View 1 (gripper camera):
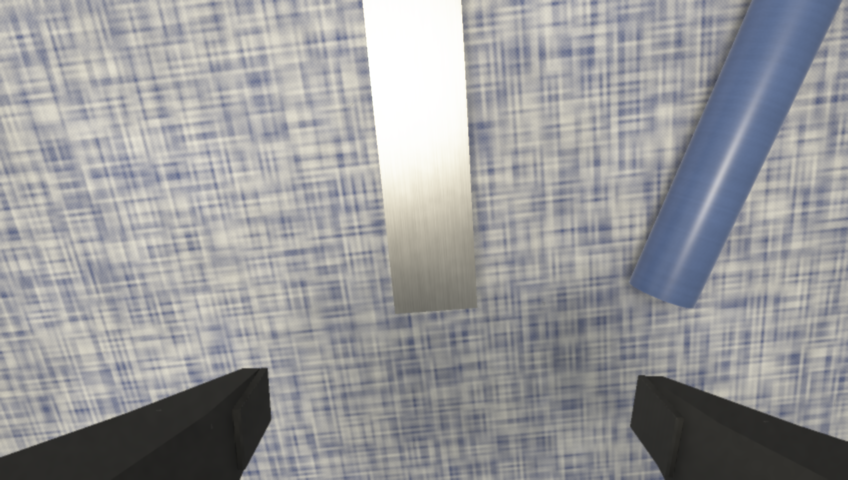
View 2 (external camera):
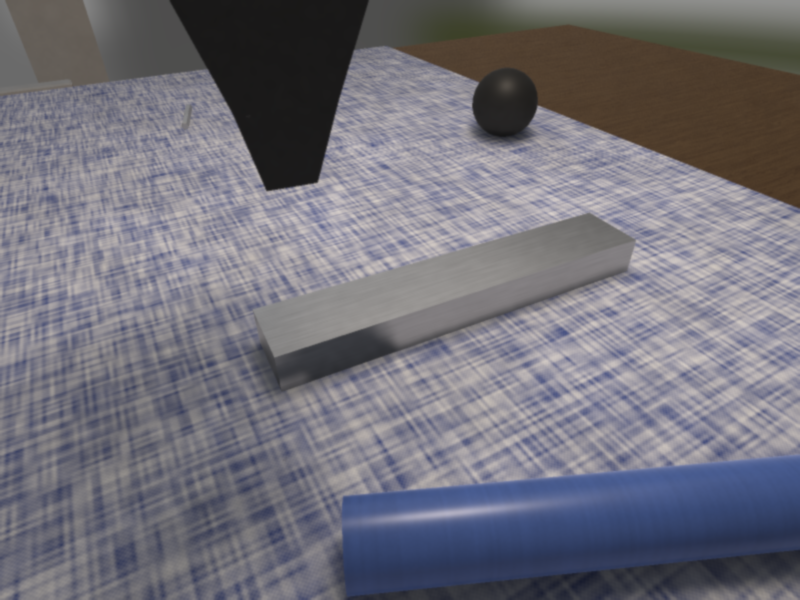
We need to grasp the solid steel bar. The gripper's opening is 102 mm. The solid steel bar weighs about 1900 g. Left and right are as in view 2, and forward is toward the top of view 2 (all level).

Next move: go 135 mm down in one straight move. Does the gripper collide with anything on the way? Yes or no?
Yes
